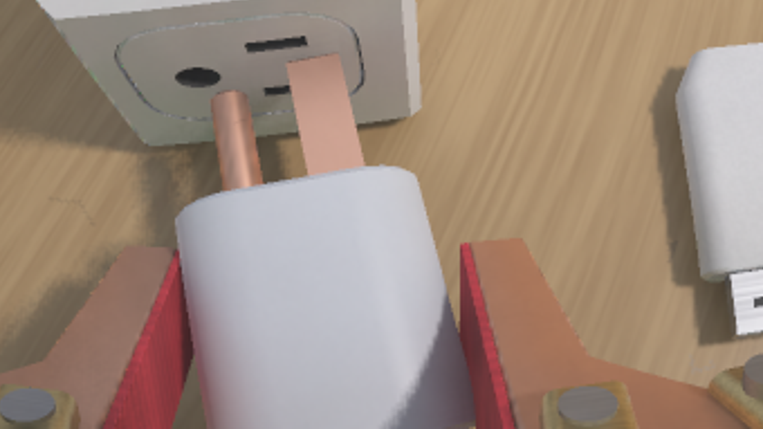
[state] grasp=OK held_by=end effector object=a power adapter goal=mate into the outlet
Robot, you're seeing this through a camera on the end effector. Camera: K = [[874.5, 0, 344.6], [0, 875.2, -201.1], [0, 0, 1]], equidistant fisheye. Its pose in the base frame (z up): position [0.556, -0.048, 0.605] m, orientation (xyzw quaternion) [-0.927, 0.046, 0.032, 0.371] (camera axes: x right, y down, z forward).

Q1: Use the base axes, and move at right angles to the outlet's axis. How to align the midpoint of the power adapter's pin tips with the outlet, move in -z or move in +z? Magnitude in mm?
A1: +z, 1.2 mm
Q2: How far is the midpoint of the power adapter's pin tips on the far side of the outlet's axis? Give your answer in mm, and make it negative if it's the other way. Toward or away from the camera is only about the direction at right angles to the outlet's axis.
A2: +0.6
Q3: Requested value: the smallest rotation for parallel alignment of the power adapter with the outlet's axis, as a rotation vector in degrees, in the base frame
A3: [-2, 0, -6]
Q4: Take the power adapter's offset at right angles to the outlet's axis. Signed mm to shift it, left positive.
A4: 3.8 mm
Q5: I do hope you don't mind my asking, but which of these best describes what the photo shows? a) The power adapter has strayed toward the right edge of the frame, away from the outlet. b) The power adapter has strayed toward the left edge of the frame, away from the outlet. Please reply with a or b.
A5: a
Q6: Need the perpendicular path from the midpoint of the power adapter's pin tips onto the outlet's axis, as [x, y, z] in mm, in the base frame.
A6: [-3.6, -0.2, 1.2]
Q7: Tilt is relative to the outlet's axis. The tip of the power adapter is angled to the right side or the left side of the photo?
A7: It is angled to the left side.
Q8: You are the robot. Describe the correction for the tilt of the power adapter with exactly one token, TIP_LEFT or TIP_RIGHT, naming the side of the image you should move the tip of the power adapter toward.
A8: TIP_RIGHT
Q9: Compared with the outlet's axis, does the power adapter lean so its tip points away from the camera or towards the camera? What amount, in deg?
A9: Towards, 1°
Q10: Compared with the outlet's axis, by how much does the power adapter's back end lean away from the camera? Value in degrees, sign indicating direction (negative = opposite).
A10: +1
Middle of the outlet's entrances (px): (243, 72)
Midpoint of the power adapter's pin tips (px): (274, 87)
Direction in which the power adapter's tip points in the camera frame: [-0.20, -0.72, 0.67]
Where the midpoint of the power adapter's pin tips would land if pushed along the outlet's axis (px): (273, 73)
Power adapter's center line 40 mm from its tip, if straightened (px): (303, 410)
